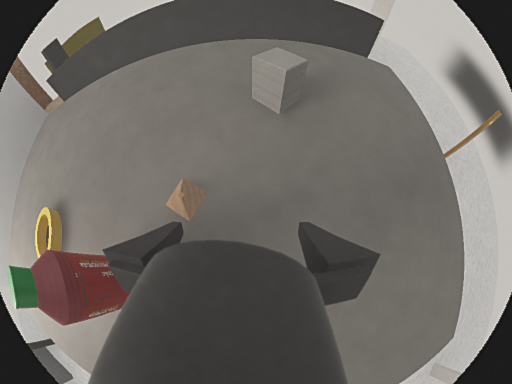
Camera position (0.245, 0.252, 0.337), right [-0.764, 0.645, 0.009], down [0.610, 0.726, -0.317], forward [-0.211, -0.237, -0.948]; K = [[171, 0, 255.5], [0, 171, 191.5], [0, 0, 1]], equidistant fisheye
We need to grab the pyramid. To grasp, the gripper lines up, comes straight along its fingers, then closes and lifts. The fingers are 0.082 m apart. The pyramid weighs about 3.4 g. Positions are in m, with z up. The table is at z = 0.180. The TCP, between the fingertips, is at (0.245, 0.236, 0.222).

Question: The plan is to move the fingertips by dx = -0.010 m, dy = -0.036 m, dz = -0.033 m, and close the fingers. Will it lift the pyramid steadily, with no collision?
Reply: No

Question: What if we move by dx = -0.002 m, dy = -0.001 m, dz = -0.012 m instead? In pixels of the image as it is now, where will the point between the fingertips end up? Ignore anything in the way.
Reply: (242, 228)

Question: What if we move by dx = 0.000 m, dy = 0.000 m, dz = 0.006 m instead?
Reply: (238, 228)

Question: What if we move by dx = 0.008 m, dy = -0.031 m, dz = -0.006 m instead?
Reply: (206, 203)
